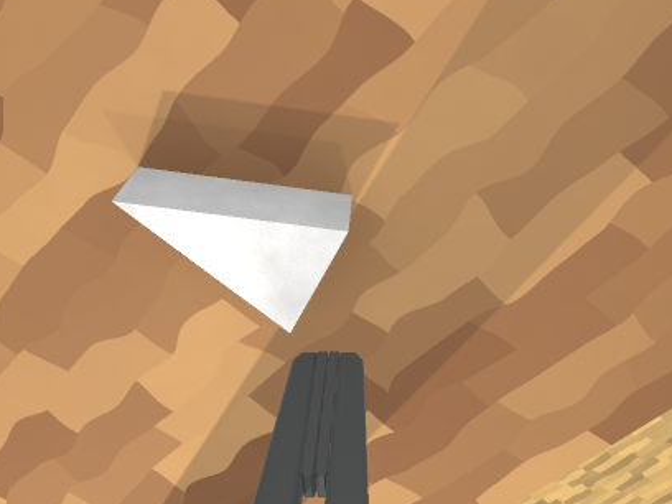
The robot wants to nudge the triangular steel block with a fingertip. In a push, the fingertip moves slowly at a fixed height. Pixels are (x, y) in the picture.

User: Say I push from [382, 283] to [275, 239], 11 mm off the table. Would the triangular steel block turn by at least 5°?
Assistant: No

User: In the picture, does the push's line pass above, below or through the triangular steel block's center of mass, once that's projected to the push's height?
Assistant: Through it

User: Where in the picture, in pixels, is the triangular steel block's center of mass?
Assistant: [258, 238]
